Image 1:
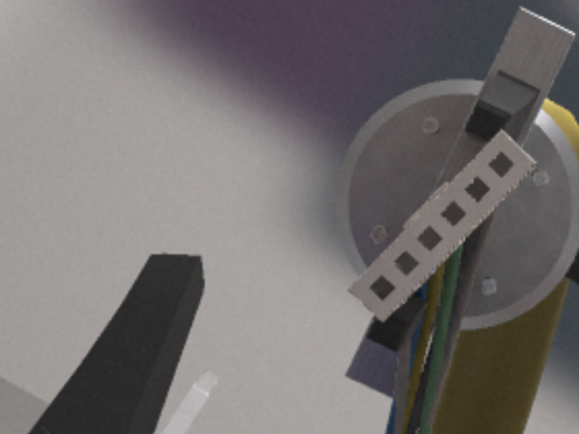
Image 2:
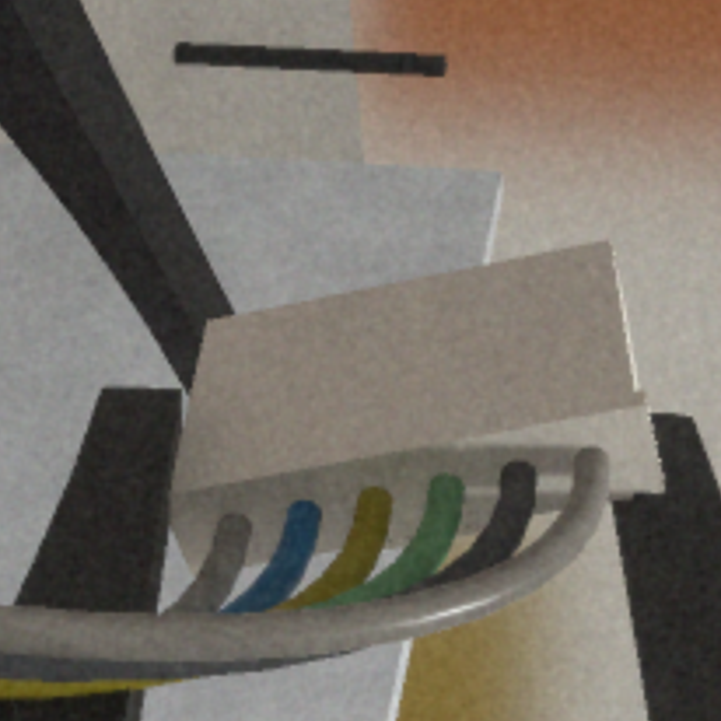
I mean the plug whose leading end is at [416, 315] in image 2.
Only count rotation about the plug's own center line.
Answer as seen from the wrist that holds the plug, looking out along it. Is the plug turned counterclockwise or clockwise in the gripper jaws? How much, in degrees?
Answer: Counterclockwise, 18°
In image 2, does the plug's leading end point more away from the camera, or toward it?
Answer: Away
